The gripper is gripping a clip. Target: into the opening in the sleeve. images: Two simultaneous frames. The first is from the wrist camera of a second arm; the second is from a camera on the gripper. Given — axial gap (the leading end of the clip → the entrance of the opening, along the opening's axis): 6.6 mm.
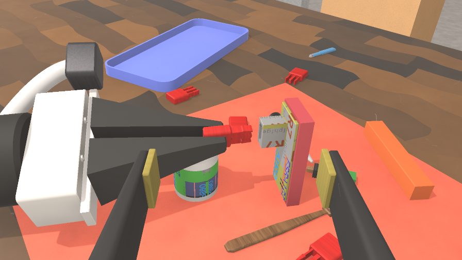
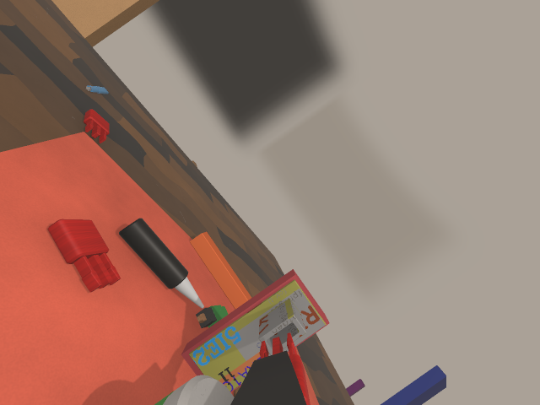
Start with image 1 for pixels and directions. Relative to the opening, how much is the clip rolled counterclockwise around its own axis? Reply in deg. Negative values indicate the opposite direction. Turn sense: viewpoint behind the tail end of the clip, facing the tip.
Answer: -17
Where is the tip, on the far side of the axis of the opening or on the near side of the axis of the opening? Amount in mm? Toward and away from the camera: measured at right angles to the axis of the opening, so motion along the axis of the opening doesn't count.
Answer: 3 mm to the far side
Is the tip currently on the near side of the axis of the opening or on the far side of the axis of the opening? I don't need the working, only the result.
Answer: Far side
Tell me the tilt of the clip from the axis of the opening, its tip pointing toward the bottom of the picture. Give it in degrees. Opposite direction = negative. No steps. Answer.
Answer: -1
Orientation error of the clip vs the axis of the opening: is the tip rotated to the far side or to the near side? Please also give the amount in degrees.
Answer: 2 degrees to the near side
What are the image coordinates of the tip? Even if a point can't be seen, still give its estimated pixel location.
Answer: (251,133)
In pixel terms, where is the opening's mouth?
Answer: (260,132)
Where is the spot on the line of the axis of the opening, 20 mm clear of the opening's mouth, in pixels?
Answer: (235,134)
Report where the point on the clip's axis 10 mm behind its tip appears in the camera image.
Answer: (238,135)
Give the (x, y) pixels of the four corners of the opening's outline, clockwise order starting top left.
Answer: (259,121), (262,126), (260,143), (258,139)
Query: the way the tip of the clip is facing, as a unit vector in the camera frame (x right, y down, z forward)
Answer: [0.98, -0.10, 0.15]
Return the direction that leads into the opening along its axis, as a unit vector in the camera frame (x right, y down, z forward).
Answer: [0.98, -0.08, 0.18]
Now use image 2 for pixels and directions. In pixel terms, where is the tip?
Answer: (277,342)
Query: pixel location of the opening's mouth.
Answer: (282,336)
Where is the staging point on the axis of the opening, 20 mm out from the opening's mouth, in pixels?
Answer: (286,364)
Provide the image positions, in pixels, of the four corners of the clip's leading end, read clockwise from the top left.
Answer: (261,341), (290,332), (294,344), (265,352)
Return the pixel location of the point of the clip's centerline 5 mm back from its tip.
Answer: (278,349)
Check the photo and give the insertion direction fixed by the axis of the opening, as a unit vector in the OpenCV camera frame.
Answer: [-0.02, -0.03, 1.00]
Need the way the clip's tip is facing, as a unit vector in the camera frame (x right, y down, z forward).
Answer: [0.01, -0.05, 1.00]
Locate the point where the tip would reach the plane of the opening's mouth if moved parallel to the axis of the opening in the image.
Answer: (277,334)
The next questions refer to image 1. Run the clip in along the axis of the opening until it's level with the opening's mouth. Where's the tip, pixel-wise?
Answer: (259,133)
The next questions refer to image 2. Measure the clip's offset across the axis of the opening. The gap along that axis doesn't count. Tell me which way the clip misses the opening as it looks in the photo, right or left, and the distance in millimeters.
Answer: Left, 3 millimeters
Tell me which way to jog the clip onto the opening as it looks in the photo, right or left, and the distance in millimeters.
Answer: Right, 3 millimeters
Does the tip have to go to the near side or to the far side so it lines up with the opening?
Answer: Far side
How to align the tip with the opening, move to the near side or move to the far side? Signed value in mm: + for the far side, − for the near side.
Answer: 1
